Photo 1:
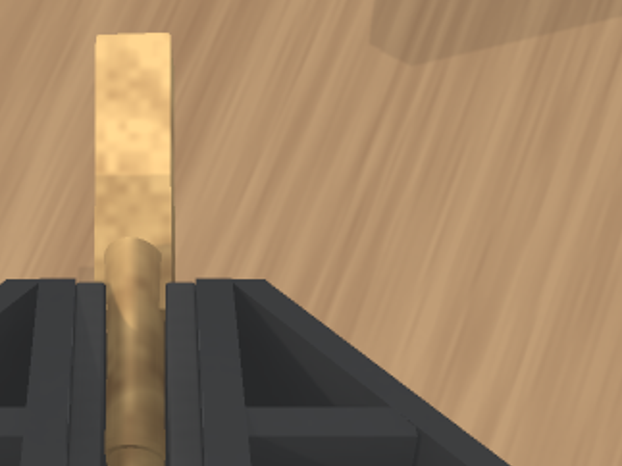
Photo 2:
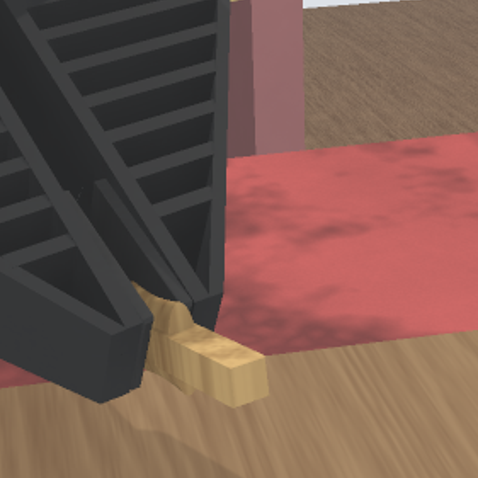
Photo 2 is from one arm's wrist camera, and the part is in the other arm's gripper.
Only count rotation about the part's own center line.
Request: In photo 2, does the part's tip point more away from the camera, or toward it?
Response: Toward
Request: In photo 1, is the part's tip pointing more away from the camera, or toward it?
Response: Away
